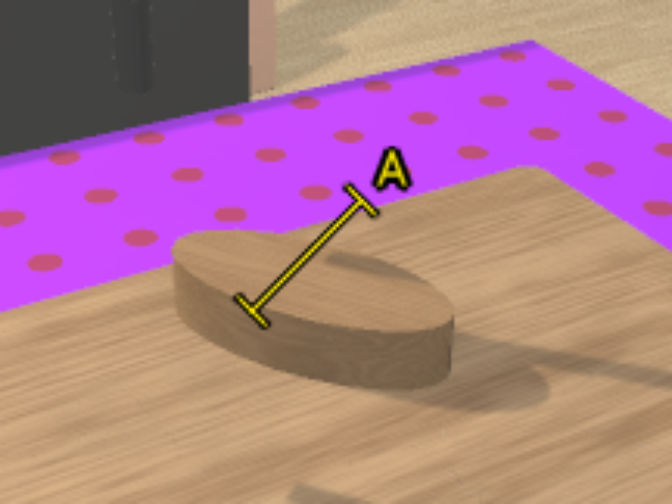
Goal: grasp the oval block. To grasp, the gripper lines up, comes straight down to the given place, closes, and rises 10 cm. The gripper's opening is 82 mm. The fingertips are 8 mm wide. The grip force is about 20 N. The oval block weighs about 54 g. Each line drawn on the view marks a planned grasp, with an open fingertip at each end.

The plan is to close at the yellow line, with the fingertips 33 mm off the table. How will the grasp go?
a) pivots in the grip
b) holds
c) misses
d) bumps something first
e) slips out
c
